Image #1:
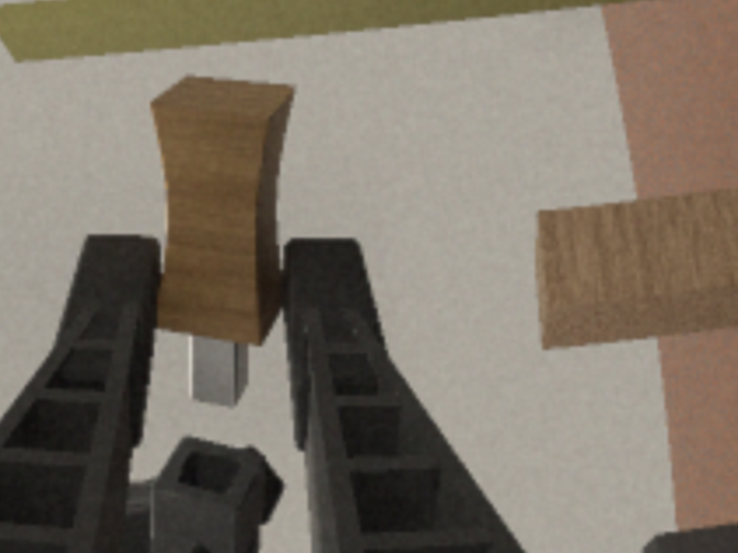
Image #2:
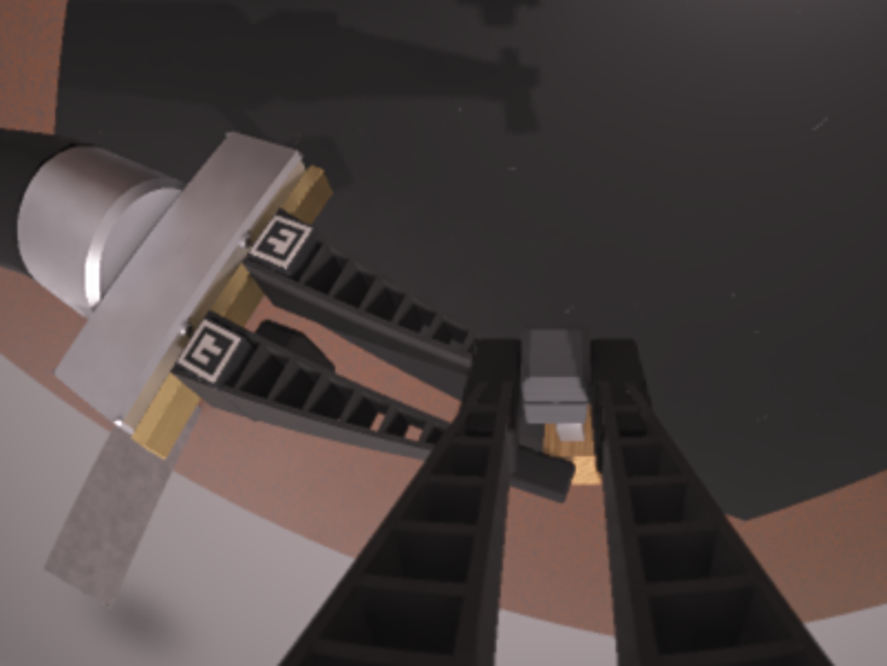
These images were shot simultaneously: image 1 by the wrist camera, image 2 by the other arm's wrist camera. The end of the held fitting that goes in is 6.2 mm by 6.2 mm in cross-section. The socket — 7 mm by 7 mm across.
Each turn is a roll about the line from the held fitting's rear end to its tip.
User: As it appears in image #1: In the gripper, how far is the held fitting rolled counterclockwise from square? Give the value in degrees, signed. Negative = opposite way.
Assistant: -17
